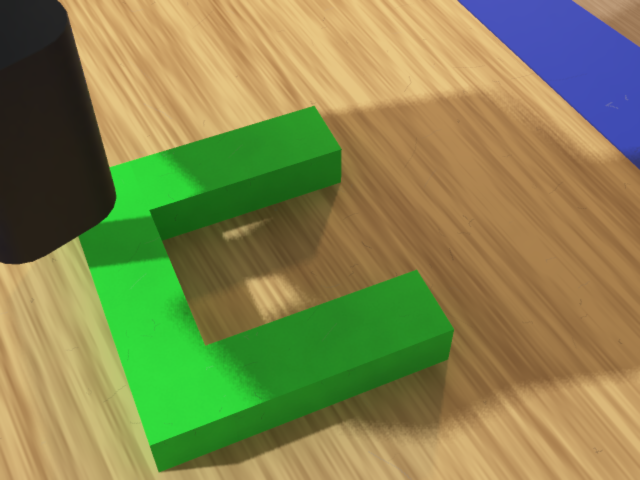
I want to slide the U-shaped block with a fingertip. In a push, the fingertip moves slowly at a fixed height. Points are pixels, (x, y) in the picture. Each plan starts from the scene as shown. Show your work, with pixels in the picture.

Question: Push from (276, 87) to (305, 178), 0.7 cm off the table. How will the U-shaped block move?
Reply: Center of mass: (222, 275)
Looking along the push, its line passes 4.2 cm left of the center of mass.
Pushing on the left turns it clockwise.
Answer: It slides, and turns clockwise by about 15° (seen from above).

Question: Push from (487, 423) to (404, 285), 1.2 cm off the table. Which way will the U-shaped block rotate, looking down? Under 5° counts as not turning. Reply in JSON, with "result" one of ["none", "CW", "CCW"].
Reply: Center of mass: (222, 275)
Looking along the push, its line passes 6.0 cm right of the center of mass.
Pushing on the right turns it counterclockwise.
Answer: {"result": "CCW"}

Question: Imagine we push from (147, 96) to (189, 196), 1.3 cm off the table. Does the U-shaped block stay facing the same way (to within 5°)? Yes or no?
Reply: Center of mass: (222, 275)
The line of the push goes through the center of mass.
That leaves almost no lever to turn it.
Answer: Yes

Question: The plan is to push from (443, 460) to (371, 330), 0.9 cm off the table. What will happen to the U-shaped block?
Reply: Center of mass: (222, 275)
Looking along the push, its line passes 4.1 cm right of the center of mass.
Pushing on the right turns it counterclockwise.
Answer: It slides, and turns counterclockwise by about 10° (seen from above).

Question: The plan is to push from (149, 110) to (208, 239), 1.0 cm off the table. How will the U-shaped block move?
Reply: Center of mass: (222, 275)
Looking along the push, its line passes 0.1 cm left of the center of mass.
That leaves almost no lever to turn it.
Answer: It slides along with almost no turn.

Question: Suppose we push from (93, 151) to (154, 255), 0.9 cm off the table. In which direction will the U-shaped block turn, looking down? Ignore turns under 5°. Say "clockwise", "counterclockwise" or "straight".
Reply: Center of mass: (222, 275)
Looking along the push, its line passes 1.8 cm right of the center of mass.
Pushing on the right turns it counterclockwise.
Answer: counterclockwise
